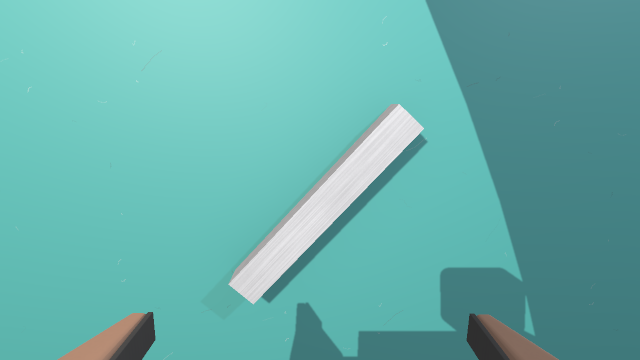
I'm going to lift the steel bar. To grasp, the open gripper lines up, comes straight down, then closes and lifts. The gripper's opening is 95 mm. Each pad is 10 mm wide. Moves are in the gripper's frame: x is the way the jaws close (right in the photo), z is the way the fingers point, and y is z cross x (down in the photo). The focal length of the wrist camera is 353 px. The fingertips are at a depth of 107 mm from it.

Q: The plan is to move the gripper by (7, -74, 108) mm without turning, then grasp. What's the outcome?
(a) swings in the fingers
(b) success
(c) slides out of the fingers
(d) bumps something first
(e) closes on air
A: e

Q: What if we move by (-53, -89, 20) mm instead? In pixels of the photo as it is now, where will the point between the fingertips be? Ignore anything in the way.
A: (141, 26)

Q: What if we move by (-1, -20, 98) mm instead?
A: (312, 188)

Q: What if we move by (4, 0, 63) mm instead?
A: (321, 245)

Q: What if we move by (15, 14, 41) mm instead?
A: (346, 297)
